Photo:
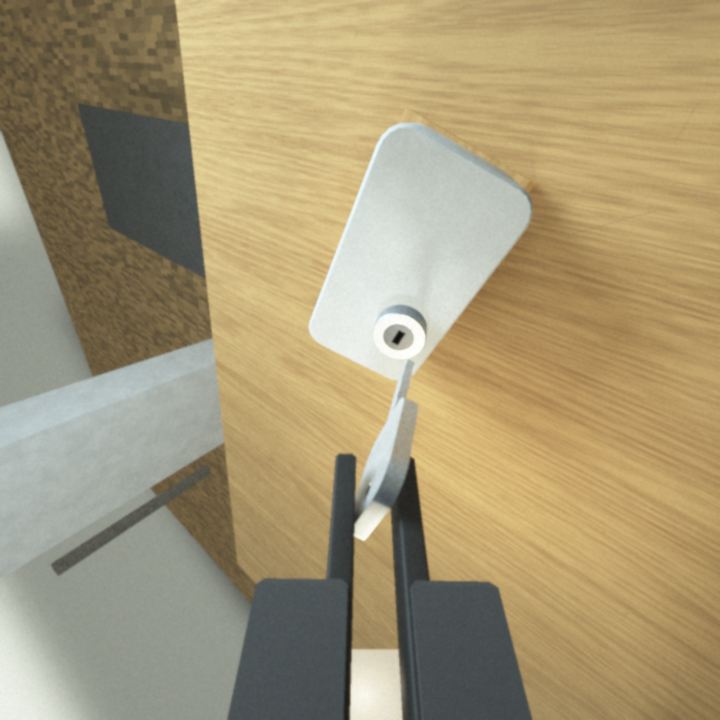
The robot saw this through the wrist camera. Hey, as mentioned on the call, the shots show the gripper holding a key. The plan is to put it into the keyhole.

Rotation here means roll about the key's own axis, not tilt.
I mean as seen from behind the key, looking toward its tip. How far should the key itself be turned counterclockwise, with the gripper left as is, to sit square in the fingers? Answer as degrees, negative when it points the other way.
15
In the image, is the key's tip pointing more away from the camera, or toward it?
Away
